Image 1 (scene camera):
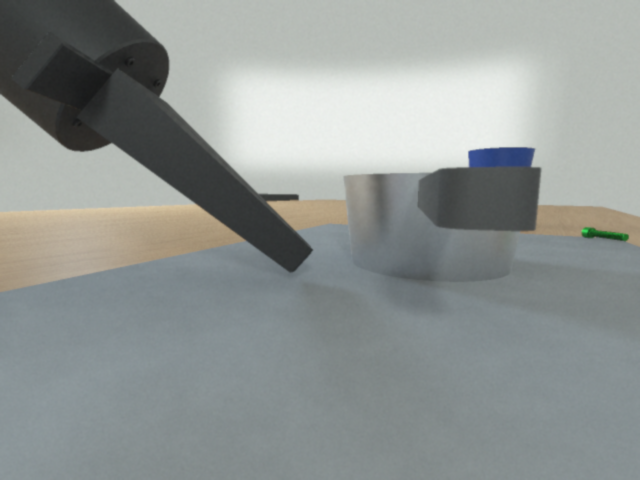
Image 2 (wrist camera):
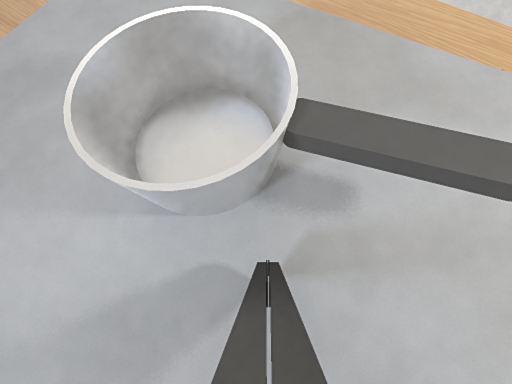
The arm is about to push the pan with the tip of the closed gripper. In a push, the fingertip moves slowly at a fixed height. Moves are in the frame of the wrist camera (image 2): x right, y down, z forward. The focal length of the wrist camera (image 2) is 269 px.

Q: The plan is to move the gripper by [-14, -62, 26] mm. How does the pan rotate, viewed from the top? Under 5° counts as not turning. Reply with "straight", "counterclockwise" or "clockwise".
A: counterclockwise
